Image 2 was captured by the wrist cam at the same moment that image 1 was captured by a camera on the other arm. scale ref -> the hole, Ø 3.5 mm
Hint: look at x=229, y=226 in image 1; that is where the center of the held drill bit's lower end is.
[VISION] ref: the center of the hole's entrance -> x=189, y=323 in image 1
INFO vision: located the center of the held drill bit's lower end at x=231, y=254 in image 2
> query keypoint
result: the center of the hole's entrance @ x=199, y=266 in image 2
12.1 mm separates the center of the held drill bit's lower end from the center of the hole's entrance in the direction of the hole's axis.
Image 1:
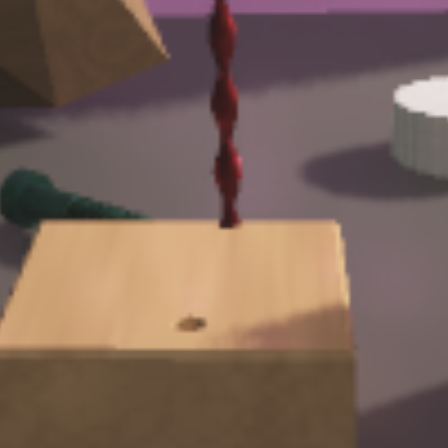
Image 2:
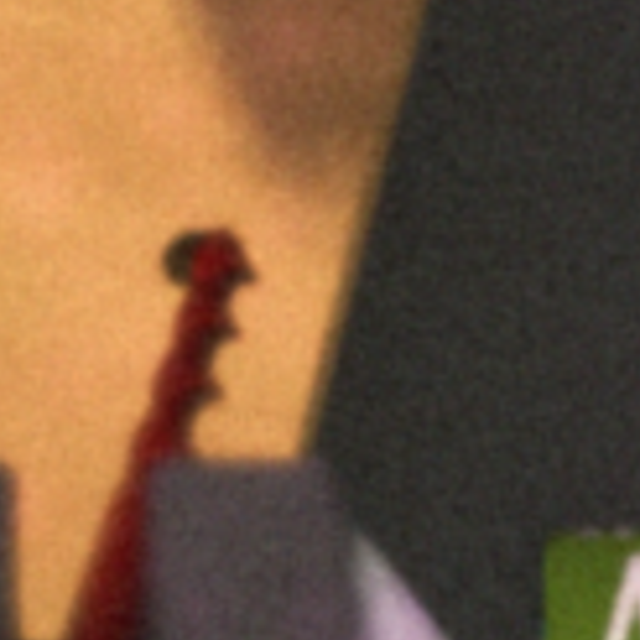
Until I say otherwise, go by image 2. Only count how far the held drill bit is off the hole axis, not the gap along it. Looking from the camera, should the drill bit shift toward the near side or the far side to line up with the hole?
Far side
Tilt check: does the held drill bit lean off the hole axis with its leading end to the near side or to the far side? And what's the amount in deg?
0.8 deg to the near side
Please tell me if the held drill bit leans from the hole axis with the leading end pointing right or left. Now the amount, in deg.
5.3 deg right
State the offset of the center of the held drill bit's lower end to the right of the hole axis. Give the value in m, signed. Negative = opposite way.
0.0015
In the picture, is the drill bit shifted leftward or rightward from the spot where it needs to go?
It's shifted rightward.
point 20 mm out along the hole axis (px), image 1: x=186, y=157
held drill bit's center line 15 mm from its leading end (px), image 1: x=224, y=94
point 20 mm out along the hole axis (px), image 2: x=191, y=404
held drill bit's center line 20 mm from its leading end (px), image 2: x=182, y=407
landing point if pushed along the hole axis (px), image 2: x=233, y=181
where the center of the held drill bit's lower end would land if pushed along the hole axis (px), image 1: x=231, y=326
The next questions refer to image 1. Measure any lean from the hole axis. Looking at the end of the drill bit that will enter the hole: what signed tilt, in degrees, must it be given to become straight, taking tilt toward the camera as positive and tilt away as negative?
-5.2°
